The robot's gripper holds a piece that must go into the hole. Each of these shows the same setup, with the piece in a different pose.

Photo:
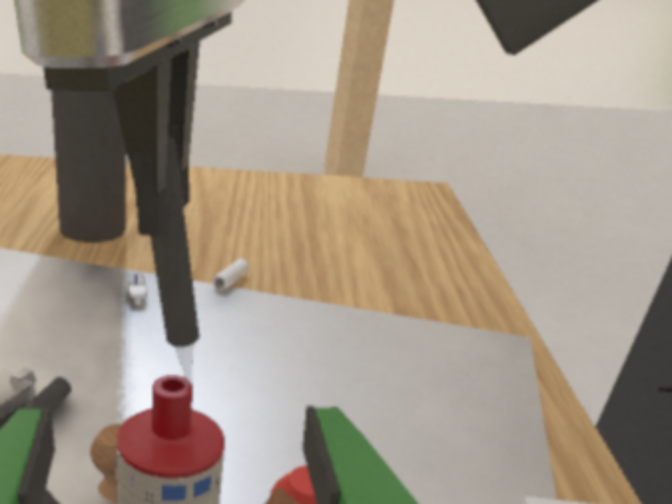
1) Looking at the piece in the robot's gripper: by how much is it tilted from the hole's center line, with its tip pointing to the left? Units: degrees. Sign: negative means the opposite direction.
-9

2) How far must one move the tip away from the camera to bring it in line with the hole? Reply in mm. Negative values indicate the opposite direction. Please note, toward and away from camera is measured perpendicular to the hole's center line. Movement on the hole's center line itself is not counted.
0
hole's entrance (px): [172, 385]

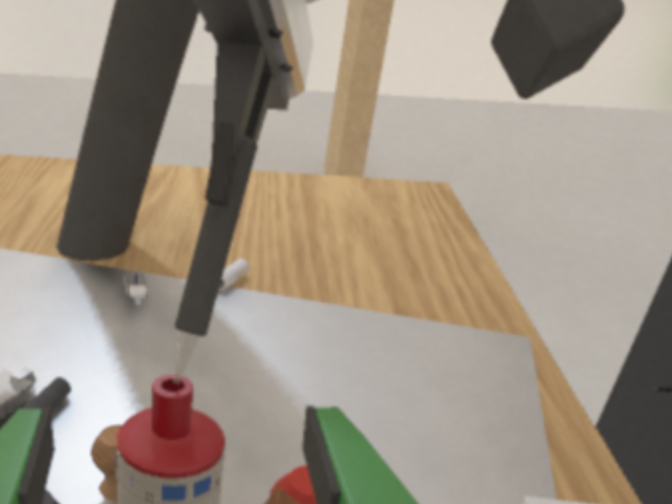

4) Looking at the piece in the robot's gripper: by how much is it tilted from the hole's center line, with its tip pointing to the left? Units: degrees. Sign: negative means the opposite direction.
+13

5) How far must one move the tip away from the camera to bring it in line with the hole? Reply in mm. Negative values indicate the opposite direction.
+2
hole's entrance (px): [172, 385]

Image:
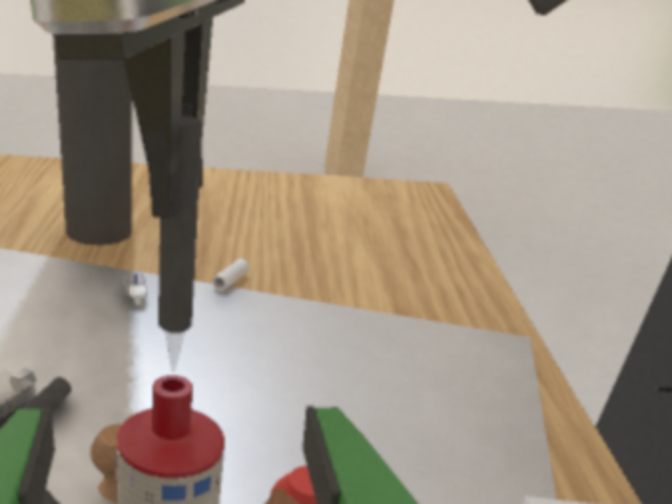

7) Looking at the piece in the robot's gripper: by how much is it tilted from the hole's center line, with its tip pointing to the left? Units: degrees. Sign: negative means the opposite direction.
0

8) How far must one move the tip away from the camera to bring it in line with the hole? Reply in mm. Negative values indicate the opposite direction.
0
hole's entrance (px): [172, 385]

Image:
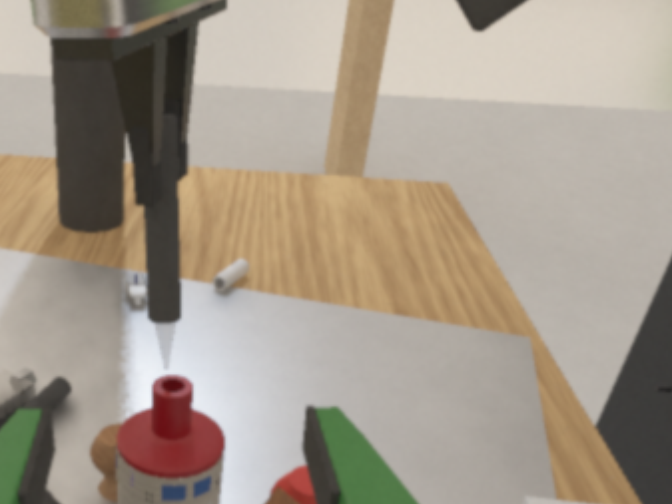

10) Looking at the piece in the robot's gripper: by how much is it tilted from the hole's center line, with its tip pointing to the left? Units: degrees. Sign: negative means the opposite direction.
-3

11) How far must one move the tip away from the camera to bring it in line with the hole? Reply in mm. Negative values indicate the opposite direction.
-4
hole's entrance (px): [172, 385]

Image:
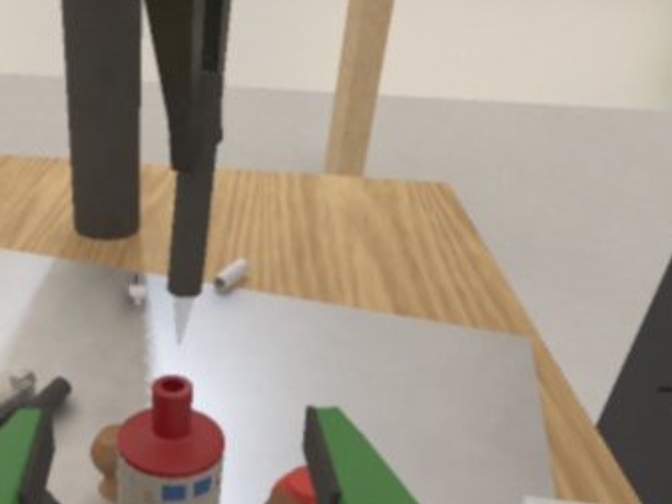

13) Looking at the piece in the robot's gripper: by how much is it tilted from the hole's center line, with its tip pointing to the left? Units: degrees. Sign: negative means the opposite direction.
+3

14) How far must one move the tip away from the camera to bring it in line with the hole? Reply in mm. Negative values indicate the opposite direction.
+1
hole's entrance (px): [172, 385]

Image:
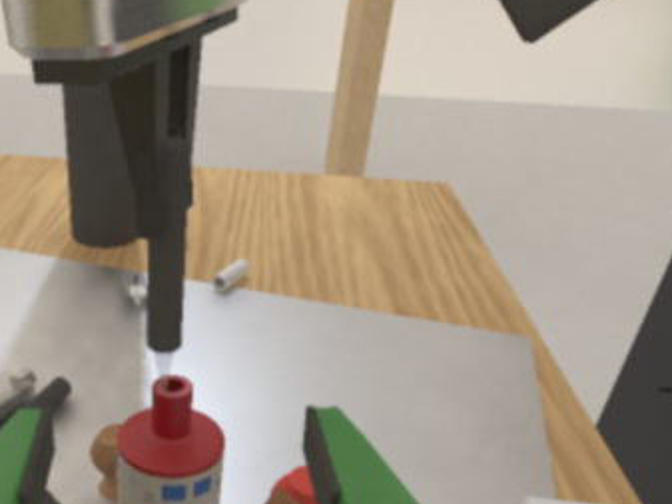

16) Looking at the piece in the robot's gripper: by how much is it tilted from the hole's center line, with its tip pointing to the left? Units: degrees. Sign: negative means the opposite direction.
0

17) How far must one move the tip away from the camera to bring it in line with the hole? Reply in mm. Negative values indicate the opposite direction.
+7
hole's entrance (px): [172, 385]

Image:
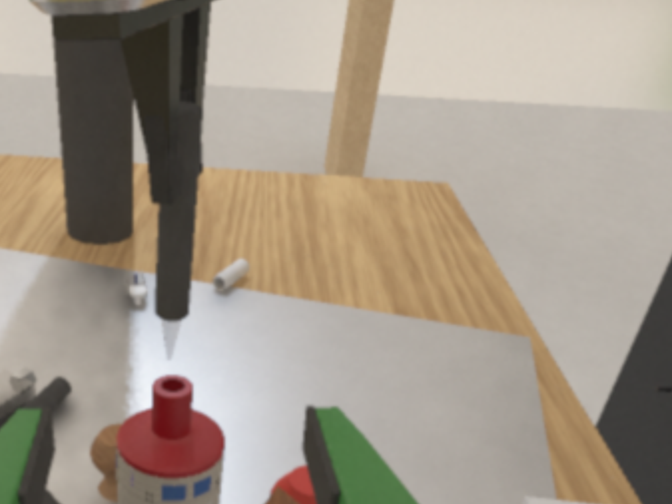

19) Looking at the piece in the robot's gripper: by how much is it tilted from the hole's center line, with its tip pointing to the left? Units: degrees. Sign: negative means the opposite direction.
+1

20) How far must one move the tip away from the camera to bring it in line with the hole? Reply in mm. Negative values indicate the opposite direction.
-2
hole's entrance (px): [172, 385]

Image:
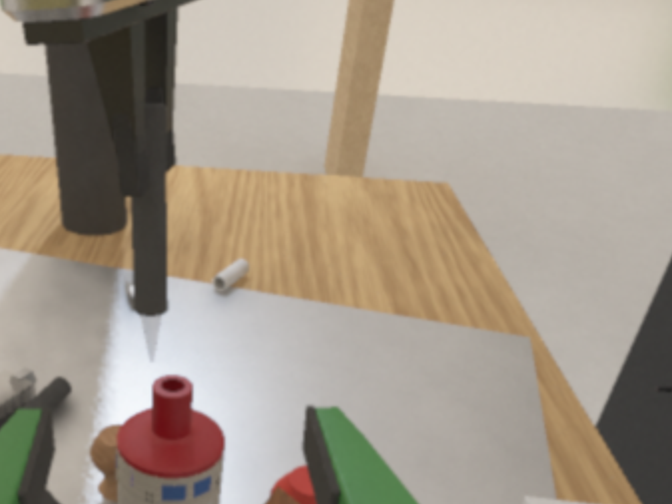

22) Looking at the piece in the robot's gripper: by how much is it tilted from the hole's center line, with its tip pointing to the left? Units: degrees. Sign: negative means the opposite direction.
-2

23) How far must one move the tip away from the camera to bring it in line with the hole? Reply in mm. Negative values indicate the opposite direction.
-5
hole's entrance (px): [172, 385]
